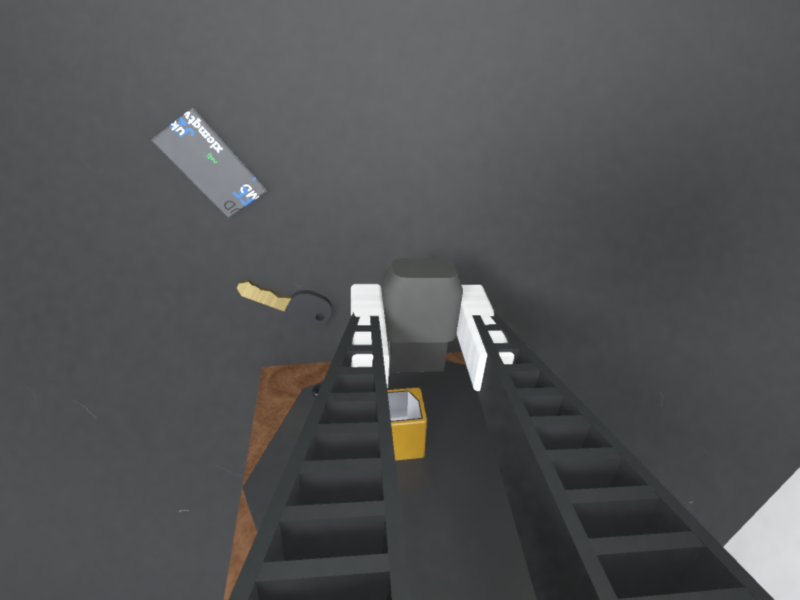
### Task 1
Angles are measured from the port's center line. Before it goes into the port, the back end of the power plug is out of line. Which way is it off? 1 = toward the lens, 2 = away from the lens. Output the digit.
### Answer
2
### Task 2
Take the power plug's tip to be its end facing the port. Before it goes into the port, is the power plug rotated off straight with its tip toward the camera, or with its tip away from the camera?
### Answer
It's rotated with its tip toward the camera.
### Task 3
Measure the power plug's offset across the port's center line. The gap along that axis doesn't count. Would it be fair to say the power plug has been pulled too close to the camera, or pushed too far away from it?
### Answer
pushed
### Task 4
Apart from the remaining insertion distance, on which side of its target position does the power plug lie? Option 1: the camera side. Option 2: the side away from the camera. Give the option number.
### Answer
2
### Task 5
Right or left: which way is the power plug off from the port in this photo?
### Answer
It's off to the right.
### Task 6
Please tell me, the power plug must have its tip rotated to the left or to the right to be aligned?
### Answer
To the right.
